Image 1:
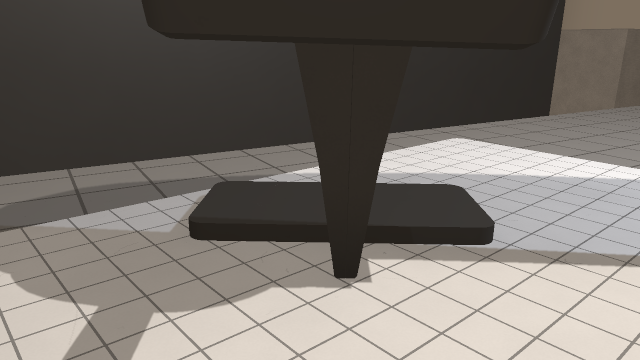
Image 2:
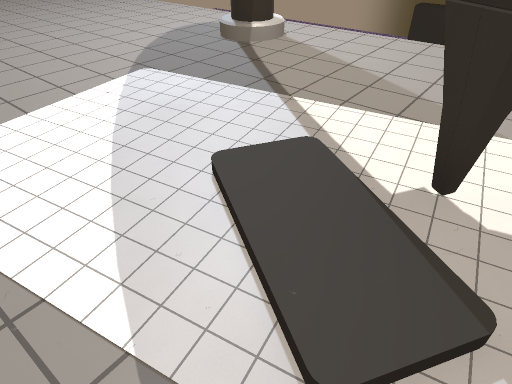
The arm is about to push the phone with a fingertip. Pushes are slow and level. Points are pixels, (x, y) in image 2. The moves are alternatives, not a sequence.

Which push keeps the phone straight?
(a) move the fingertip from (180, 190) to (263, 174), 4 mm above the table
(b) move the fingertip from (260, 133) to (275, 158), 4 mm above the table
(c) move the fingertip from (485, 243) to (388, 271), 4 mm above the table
(b)

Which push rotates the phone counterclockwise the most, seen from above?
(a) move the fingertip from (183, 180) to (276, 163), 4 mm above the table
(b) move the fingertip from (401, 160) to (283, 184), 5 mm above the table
(b)

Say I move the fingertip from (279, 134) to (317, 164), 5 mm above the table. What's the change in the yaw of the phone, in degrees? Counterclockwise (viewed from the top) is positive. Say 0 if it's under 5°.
-8

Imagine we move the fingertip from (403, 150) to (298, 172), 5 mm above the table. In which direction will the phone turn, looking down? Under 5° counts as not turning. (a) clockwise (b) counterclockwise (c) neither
b

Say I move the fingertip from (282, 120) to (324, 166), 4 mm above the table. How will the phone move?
It slides, and turns clockwise by about 5° (seen from above).

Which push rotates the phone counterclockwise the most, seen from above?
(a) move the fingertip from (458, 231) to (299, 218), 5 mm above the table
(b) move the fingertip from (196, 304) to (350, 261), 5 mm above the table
(b)

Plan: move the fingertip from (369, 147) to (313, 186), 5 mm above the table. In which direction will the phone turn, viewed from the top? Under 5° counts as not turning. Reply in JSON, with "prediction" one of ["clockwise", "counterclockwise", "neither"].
{"prediction": "counterclockwise"}
